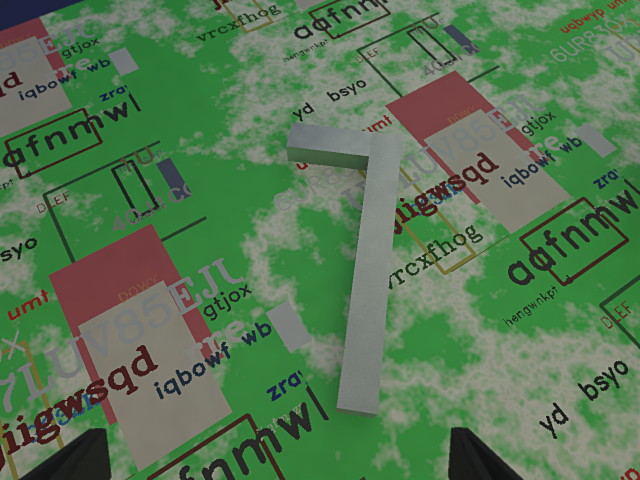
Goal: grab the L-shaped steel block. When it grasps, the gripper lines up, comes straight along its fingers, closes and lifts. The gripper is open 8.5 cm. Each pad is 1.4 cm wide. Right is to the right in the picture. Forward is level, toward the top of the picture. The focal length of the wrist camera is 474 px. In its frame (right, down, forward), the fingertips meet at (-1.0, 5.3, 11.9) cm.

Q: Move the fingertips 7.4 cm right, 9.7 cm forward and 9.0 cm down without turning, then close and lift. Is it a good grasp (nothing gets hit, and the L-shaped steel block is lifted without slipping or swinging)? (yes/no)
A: no

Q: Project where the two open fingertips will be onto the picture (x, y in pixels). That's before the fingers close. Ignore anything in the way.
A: (360, 255) and (526, 255)

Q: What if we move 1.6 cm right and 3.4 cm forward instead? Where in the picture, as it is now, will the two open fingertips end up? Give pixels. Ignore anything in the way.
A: (189, 322) and (490, 322)

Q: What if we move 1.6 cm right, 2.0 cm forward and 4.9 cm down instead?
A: (219, 399) and (454, 399)

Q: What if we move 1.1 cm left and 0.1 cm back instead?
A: (65, 457) and (406, 456)

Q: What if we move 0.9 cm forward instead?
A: (115, 413) and (443, 412)
